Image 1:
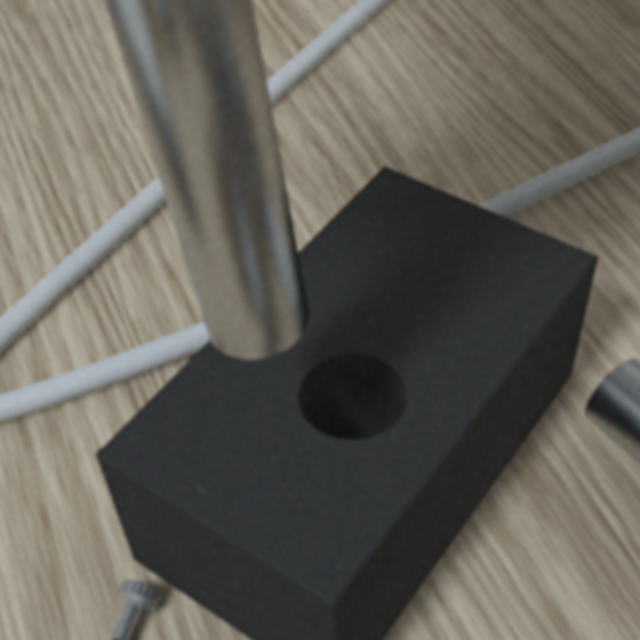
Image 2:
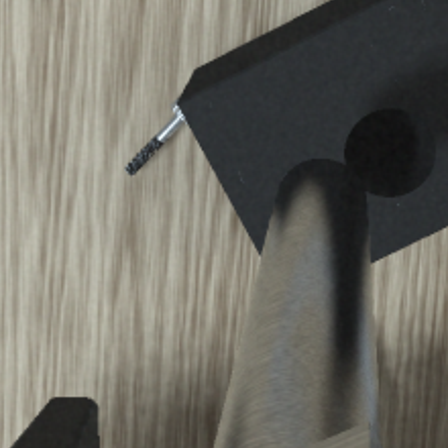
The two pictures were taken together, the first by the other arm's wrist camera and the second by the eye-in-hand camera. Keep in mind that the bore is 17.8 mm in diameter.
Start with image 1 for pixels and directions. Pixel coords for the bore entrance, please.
(352, 395)
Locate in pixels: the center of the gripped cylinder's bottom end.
(257, 317)
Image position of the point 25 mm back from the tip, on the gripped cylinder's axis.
(225, 186)
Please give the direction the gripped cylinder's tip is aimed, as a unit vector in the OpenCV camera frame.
[0.11, 0.61, 0.79]
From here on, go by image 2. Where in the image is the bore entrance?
(390, 153)
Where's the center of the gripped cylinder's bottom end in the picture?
(321, 202)
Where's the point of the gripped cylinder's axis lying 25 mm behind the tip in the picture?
(315, 267)
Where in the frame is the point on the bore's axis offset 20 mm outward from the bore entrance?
(405, 187)
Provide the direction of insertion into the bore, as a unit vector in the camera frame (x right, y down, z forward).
[-0.01, -0.16, 0.99]
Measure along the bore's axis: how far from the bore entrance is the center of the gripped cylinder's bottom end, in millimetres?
27 mm
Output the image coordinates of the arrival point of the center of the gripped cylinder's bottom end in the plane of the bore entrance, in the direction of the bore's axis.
(315, 153)
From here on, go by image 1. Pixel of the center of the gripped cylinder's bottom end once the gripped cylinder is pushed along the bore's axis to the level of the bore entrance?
(272, 430)
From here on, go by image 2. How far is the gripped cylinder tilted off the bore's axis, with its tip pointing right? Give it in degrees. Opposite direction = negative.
4
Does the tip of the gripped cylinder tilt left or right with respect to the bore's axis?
Right
